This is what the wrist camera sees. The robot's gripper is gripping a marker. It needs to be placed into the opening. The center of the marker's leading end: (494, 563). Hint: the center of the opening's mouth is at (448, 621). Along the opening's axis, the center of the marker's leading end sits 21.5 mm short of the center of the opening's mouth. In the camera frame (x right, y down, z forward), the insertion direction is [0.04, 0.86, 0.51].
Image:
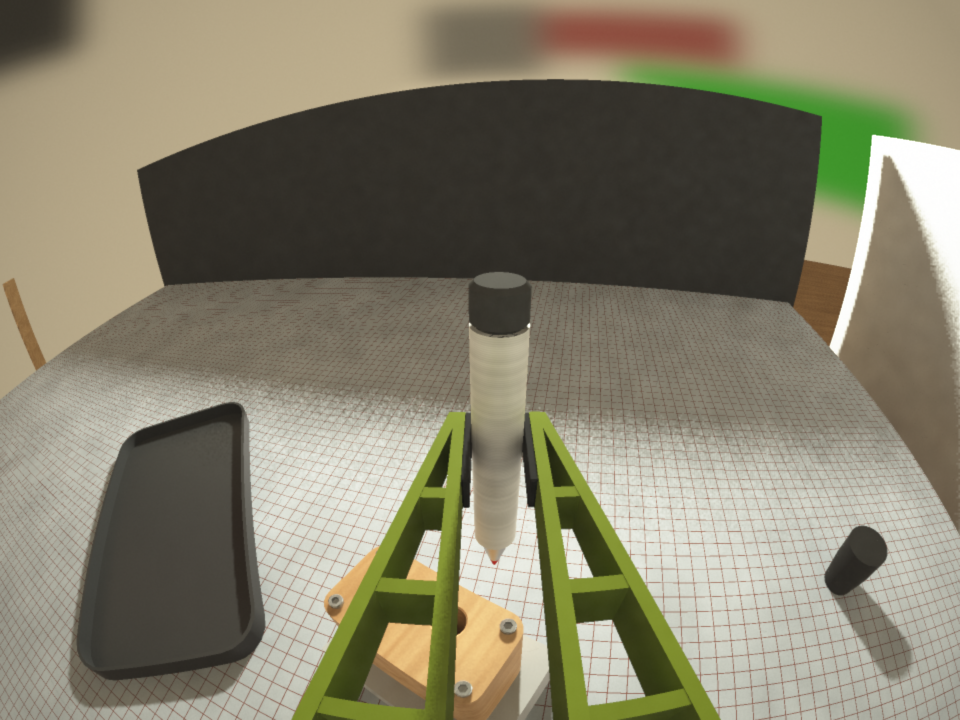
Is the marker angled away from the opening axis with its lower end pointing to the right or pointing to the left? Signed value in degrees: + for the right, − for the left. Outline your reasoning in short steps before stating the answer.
Lower end at (494, 563)
50 mm back along its center line: (497, 437)
If it were straight, that would be at (486, 440)
The difference has a component of 11.0 px to the right
At about 4.62 px/mm, that's 11.0 / 4.62 = 2.4 mm
Its upper end leans asin(2.4 / 50) = 3° that way, so its lower end points to the left
Answer: -3
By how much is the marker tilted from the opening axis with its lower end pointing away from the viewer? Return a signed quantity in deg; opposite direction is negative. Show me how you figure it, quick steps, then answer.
Lower end at (494, 563)
50 mm back along its center line: (497, 437)
If it were straight, that would be at (486, 440)
The difference has a component of 2.1 px away from the viewer
At about 3.11 px/mm, that's 2.1 / 3.11 = 0.7 mm
Its upper end leans asin(0.7 / 50) = 1° that way, so its lower end points toward the viewer
Answer: -1
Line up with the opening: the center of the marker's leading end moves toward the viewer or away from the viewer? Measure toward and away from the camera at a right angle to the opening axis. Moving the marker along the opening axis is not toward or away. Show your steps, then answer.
Lower end at (494, 563), opening at (448, 621)
Gap along the axis ≈ 21.5 mm
Pushed straight in, it lands at (496, 594)
Its miss has a component of 18.8 px away from the viewer
Scale that way ≈ 2.59 px/mm
Offset = 18.8 / 2.59 = 7.3 mm
Answer: toward
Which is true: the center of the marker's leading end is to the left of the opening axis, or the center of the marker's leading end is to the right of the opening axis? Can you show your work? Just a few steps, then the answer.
Lower end at (494, 563), opening at (448, 621)
Gap along the axis ≈ 21.5 mm
Pushed straight in, it lands at (496, 594)
Its miss has a component of 51.6 px to the right
Scale that way ≈ 3.03 px/mm
Offset = 51.6 / 3.03 = 17.0 mm
Answer: right
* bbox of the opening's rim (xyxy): [430, 605, 466, 636]
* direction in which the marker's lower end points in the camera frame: [0.00, 0.87, 0.49]
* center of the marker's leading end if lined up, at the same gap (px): (439, 592)
